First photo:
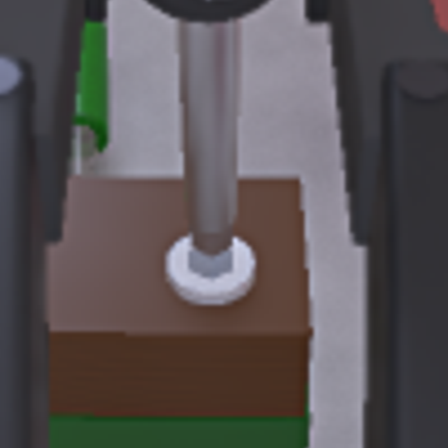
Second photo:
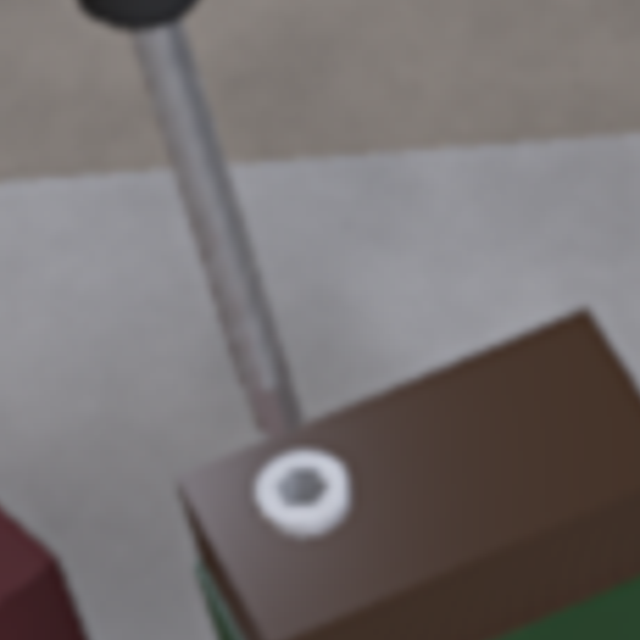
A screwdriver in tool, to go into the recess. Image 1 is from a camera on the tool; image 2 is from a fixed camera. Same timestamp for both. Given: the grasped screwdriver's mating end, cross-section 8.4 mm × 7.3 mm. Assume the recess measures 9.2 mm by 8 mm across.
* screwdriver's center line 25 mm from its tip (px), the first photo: (210, 167)

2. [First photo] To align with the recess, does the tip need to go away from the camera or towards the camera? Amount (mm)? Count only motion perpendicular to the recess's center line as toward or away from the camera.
4.8 mm away

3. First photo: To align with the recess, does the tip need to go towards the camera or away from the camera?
away
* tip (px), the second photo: (280, 425)
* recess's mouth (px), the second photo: (301, 487)
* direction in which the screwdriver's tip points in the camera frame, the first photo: [0.00, 0.66, 0.75]
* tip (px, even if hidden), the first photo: (211, 237)
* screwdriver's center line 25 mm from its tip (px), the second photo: (240, 297)

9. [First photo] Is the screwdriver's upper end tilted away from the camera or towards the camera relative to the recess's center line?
towards

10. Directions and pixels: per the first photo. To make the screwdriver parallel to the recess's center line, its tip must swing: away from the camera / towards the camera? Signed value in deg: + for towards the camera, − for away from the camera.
18
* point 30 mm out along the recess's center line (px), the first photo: (213, 138)

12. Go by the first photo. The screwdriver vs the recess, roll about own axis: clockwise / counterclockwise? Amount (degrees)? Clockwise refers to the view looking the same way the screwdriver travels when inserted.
Can't tell exactly from this view: somewhere between 7° clockwise and 24° counterclockwise. A closer look or another angle would help.
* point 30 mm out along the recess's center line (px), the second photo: (273, 372)
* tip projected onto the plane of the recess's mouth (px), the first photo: (210, 280)
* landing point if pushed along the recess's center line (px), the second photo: (290, 467)
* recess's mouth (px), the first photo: (210, 261)
